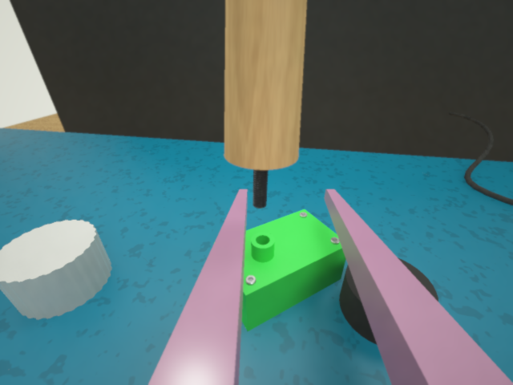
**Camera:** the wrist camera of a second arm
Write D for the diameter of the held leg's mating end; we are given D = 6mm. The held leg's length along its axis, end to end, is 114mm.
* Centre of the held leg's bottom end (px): (259, 204)
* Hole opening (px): (262, 239)
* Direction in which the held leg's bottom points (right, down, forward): [-0.02, 0.87, 0.50]
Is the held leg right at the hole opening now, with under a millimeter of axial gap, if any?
No
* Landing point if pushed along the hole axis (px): (259, 250)
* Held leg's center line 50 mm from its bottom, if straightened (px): (258, 73)
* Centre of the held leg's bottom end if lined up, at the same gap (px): (262, 195)
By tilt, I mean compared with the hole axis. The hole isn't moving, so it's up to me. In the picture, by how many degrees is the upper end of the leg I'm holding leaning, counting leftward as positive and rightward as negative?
-1.8°
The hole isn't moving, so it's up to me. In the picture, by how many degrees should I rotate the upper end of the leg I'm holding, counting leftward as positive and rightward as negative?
1.8°
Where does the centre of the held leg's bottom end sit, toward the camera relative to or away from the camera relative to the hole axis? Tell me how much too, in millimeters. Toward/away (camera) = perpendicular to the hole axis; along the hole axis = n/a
Toward, 7.4 mm
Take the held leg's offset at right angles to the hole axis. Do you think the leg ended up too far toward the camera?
Yes
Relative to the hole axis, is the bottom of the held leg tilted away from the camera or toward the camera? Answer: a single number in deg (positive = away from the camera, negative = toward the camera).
-1.3
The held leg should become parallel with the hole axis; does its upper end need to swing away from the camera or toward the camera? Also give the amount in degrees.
Toward, 1.3°
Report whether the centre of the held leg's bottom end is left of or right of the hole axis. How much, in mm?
Left, 1.4 mm
